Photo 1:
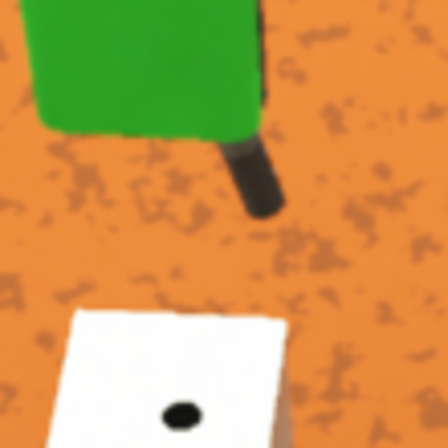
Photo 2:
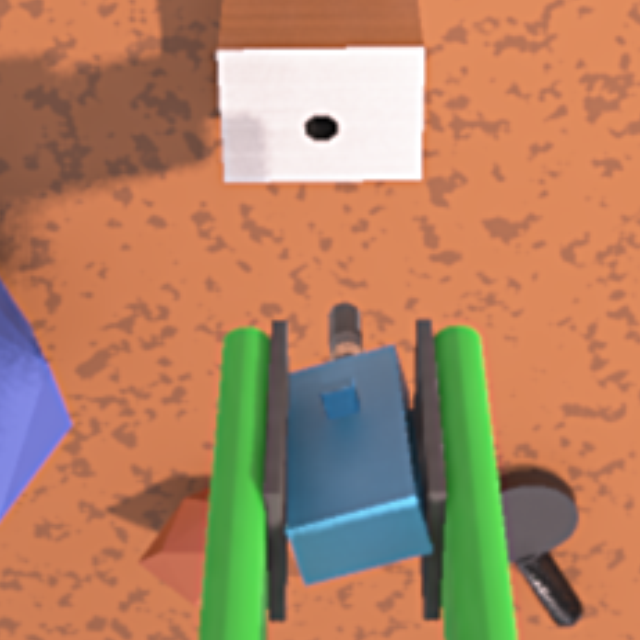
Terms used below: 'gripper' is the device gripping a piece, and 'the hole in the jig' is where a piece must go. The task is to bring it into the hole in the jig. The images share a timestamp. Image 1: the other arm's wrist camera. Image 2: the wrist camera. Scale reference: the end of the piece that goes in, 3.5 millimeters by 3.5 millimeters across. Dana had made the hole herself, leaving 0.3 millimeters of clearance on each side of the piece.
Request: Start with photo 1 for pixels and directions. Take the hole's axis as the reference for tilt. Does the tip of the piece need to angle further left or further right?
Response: Further left

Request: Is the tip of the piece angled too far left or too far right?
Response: Too far right

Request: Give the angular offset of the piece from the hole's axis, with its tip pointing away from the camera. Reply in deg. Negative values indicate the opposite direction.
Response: -3.8
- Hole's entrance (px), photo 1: (182, 416)
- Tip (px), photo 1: (266, 206)
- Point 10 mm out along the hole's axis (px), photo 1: (172, 337)
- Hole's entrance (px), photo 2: (321, 128)
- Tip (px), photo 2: (344, 315)
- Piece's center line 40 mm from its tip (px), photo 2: (359, 537)
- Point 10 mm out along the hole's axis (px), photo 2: (322, 178)
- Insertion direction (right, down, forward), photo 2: [-0.02, -0.50, 0.87]
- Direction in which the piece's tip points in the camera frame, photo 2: [-0.03, -0.25, 0.97]
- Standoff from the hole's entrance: 2.36 cm
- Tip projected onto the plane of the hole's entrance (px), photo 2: (340, 185)
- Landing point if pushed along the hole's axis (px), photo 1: (281, 401)

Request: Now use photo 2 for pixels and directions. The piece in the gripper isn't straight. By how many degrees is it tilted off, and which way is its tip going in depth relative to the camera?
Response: 15.2°, tip away from the camera

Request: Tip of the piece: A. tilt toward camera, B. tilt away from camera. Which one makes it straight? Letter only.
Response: A
